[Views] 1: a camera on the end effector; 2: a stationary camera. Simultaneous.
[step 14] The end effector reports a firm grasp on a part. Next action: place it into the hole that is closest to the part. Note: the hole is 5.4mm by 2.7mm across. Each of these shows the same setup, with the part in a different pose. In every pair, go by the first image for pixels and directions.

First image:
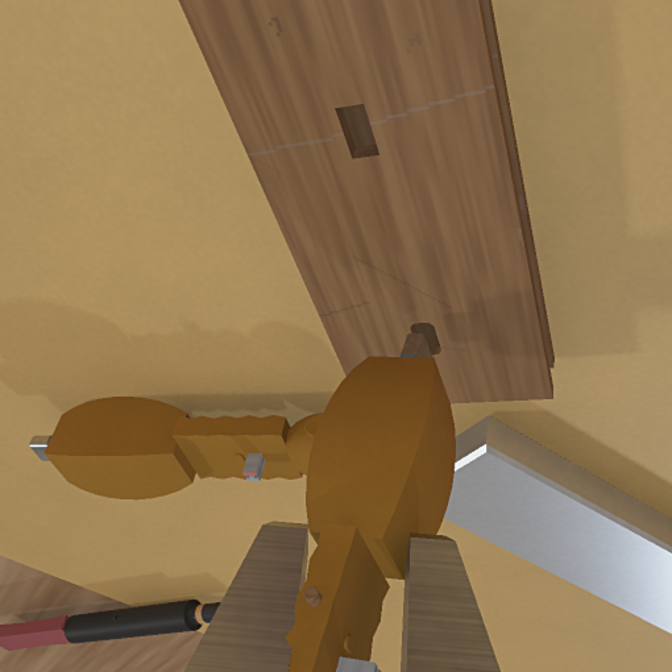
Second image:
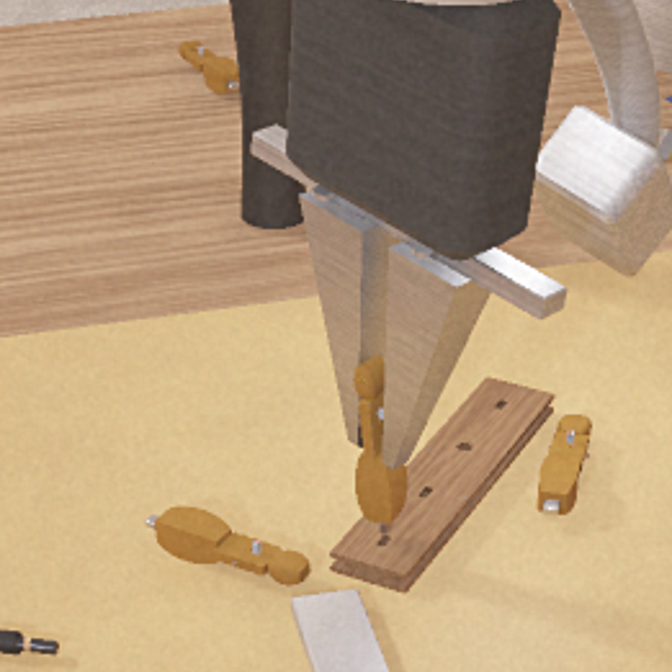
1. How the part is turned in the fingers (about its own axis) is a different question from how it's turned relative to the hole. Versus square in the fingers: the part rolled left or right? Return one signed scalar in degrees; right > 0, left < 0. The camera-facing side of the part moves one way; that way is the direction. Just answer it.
-20

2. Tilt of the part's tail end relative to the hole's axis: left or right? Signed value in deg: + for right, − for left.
-6

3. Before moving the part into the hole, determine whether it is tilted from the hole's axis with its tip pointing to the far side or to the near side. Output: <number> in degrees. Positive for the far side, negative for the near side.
-2

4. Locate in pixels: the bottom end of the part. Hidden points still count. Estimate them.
(420, 347)

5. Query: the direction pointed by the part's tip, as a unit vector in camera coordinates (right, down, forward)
[0.27, -0.76, 0.59]

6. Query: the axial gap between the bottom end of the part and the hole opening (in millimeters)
2.6 mm

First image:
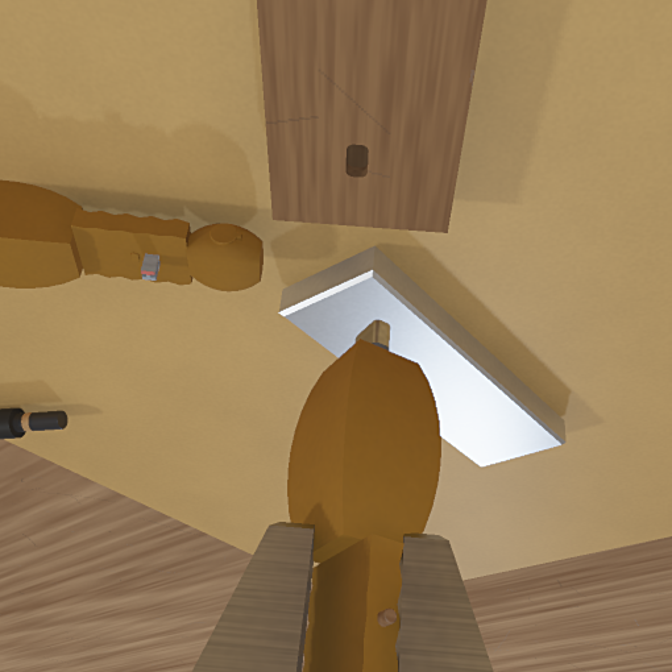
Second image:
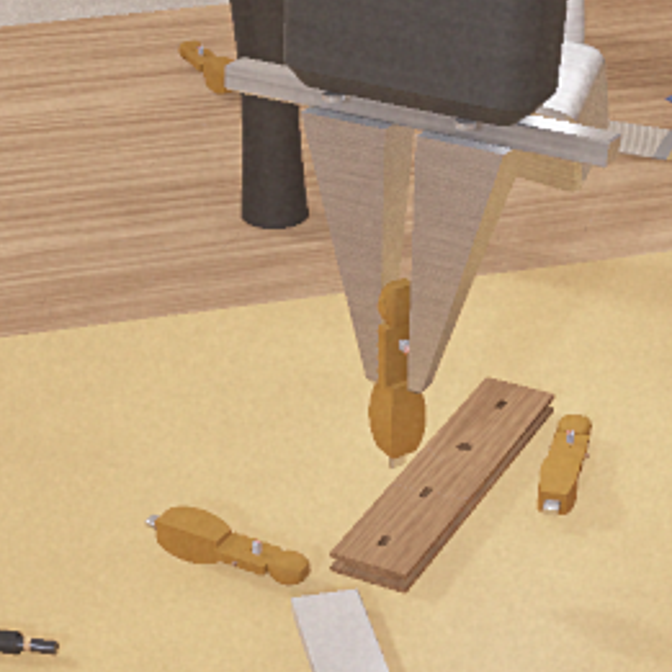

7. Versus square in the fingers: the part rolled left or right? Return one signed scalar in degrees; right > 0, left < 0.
30

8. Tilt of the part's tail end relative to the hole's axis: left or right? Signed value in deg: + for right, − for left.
0

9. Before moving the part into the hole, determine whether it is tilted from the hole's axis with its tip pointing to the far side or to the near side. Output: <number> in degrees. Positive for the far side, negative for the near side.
0

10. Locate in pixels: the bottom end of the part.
(372, 331)

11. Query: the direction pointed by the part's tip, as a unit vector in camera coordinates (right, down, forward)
[0.08, -0.83, 0.55]

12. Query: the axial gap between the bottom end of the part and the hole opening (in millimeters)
26.0 mm

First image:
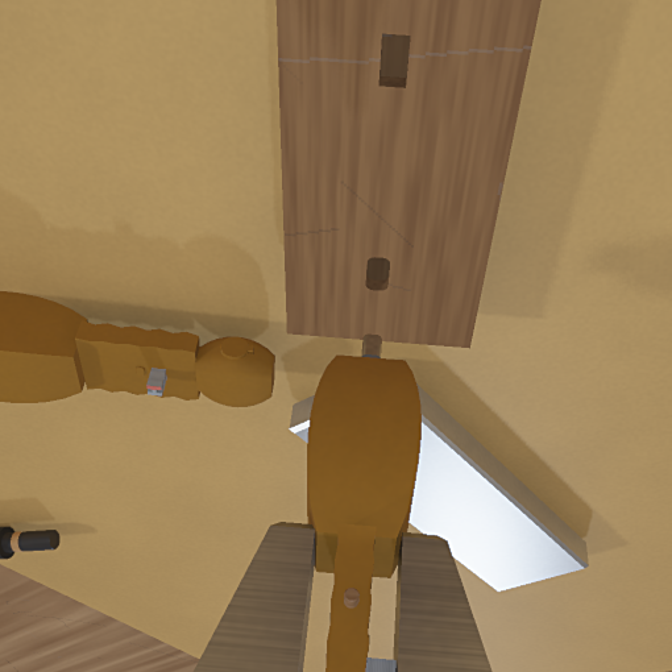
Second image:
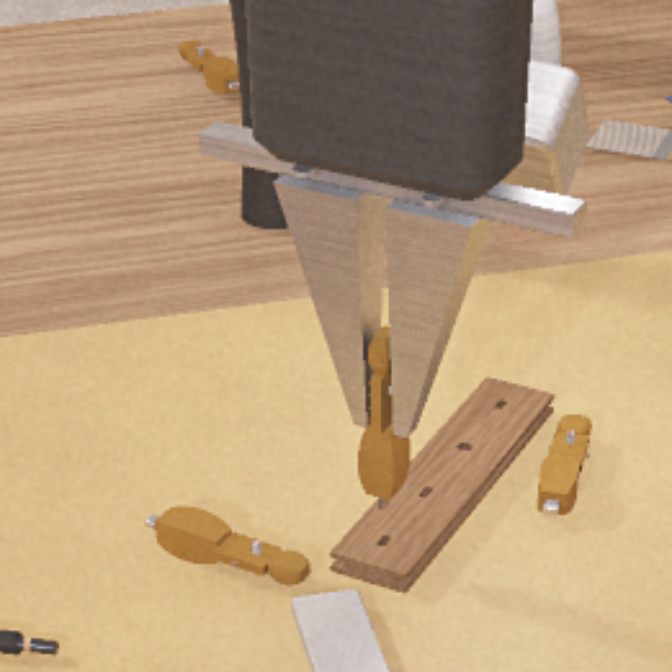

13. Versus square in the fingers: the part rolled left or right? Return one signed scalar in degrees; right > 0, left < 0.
0

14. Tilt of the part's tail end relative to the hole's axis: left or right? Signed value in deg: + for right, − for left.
0

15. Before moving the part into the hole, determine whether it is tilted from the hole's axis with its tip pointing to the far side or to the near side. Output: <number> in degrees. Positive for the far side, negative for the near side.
0

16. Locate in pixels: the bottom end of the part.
(371, 348)

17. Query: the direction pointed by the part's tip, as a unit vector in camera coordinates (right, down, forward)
[0.08, -0.76, 0.65]

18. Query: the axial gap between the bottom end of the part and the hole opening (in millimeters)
11.9 mm
